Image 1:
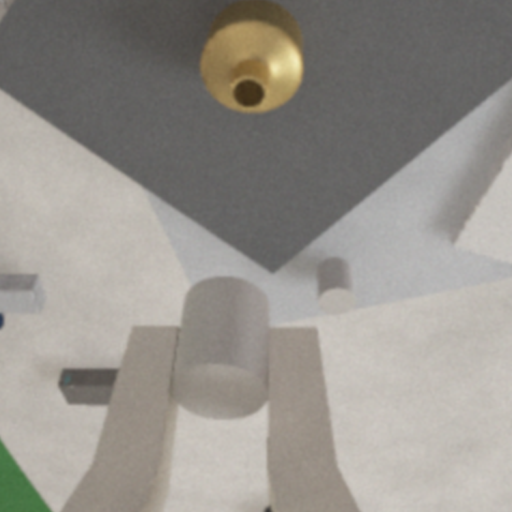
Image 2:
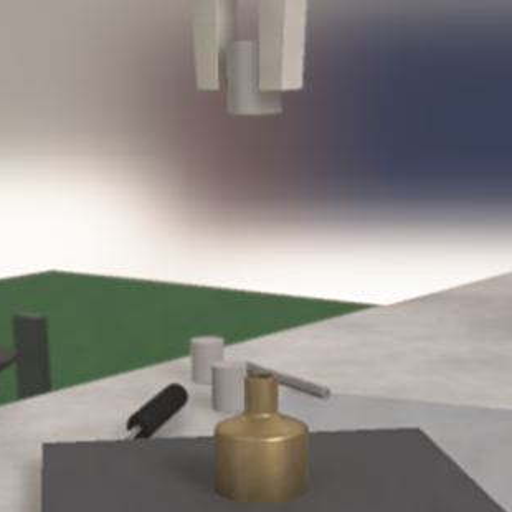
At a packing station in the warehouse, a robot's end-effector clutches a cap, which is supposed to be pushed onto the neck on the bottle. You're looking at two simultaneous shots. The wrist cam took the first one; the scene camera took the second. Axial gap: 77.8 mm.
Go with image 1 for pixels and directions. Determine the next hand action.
Move the cap 3 mm to the near side. Then slide it straight on.
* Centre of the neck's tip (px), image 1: [248, 93]
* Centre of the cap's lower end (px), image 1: [226, 305]
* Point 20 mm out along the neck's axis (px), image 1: [244, 129]
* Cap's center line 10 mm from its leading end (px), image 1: [223, 348]
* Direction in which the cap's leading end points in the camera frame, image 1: [-0.02, -0.66, 0.75]
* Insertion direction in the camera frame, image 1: [-0.01, -0.64, 0.77]
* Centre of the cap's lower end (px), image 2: [254, 113]
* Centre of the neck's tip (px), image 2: [261, 376]
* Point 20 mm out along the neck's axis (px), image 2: [261, 312]
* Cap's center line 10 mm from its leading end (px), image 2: [254, 76]
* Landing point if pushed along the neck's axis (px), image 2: [255, 377]
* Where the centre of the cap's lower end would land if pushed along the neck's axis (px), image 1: [248, 102]
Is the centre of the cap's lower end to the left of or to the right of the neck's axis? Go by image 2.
Left
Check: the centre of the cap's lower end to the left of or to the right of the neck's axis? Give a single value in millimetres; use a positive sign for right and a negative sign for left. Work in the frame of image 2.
-2
